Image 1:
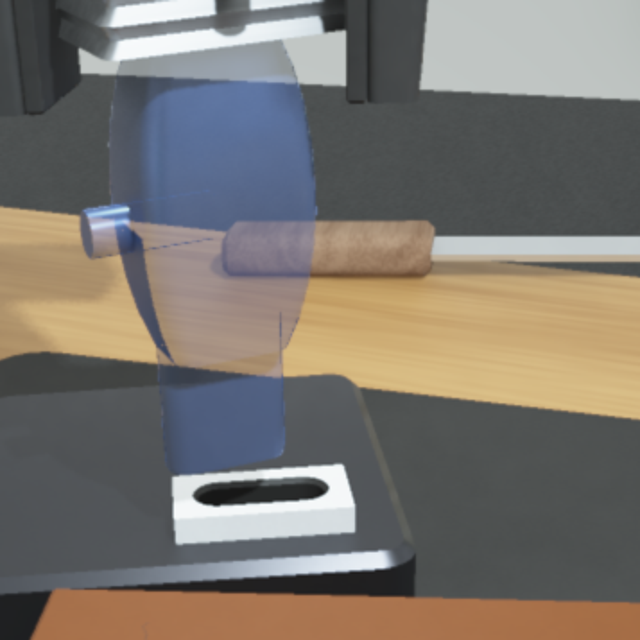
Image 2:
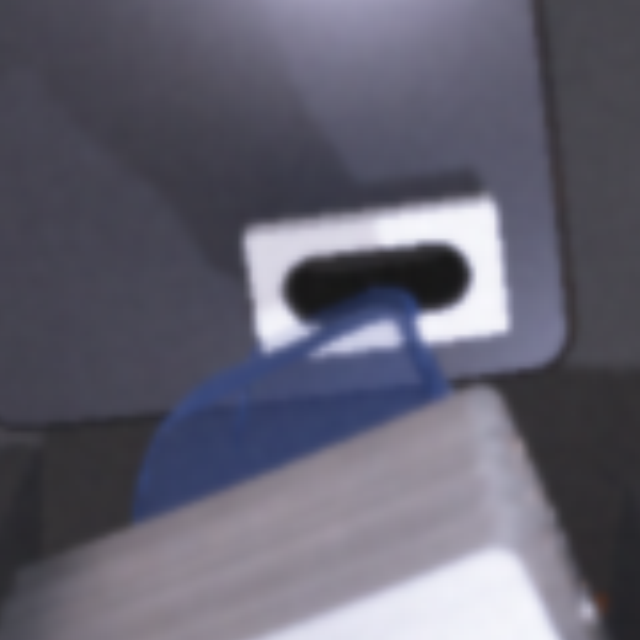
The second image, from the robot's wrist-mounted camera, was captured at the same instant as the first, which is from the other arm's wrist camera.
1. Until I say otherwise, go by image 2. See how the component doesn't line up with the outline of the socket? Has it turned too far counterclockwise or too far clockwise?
counterclockwise

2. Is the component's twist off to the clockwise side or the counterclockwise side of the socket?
counterclockwise

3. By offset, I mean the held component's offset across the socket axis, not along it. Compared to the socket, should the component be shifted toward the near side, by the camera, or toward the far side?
Toward the near side, 3.2 mm.

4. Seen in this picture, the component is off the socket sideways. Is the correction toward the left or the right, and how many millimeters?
Toward the right, 4.6 mm

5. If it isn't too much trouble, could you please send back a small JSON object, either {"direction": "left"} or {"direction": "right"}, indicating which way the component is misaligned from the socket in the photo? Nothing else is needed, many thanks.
{"direction": "left"}

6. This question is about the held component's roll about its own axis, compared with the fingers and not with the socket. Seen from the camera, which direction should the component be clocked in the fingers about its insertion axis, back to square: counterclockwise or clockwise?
clockwise

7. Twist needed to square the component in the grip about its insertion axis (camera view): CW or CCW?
CW
